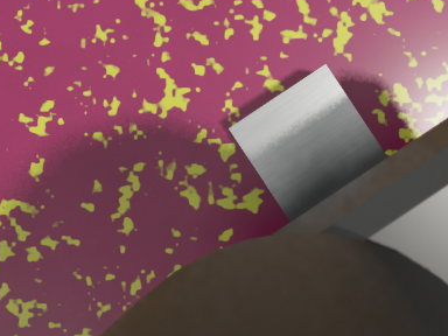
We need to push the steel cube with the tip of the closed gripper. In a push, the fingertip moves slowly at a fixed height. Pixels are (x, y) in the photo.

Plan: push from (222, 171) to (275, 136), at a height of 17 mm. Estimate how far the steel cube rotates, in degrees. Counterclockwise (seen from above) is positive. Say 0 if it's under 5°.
-8
